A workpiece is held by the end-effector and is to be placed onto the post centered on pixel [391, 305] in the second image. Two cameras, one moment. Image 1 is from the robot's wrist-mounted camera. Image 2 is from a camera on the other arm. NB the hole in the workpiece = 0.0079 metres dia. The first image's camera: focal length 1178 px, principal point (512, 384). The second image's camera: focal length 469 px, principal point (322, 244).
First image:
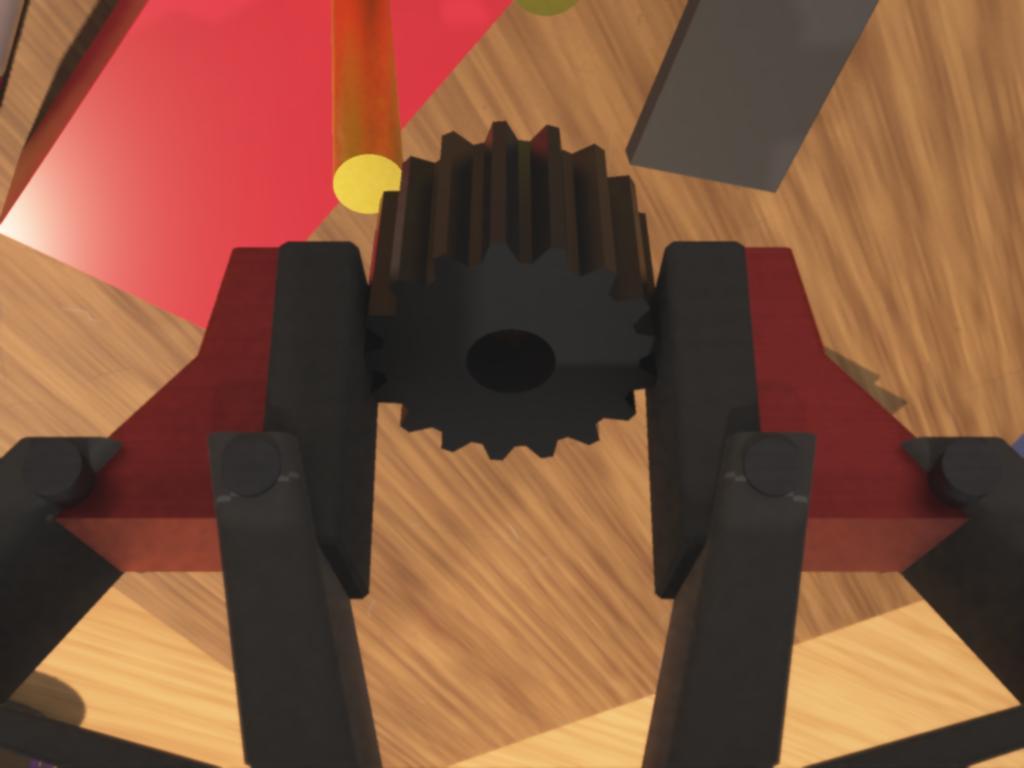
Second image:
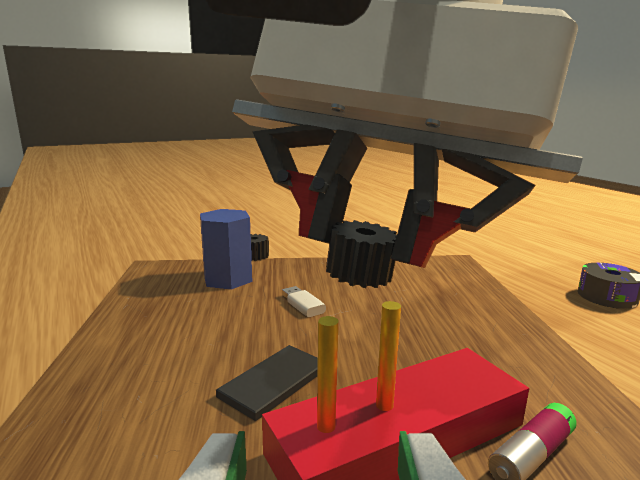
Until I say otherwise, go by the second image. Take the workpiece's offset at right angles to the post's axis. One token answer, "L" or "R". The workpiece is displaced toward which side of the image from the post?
L
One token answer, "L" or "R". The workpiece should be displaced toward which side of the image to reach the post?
R
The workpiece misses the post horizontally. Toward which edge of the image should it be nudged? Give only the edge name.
right
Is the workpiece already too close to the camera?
No
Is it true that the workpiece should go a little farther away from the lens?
No
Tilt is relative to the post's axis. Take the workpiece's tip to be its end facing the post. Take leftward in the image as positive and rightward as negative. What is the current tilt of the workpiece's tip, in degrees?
6°
